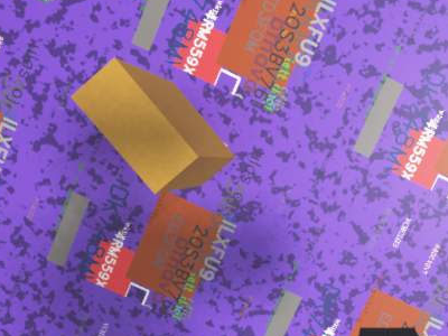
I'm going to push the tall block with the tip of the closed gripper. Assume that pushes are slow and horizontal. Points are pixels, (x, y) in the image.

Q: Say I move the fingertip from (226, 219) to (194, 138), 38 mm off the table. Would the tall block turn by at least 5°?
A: Yes.
